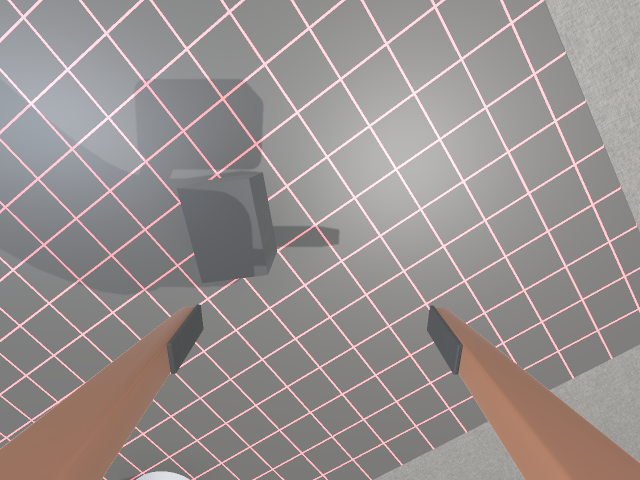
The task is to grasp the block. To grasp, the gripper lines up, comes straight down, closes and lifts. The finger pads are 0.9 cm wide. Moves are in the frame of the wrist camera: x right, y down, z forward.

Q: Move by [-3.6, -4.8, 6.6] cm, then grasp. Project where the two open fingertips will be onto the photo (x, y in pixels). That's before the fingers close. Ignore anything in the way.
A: [183, 198] and [319, 199]

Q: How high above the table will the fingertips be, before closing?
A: 1.8 cm

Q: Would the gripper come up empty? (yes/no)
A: no

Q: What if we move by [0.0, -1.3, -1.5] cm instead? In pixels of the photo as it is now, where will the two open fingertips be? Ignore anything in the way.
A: [181, 284] and [445, 286]

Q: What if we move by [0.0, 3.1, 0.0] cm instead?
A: [202, 412] and [427, 413]
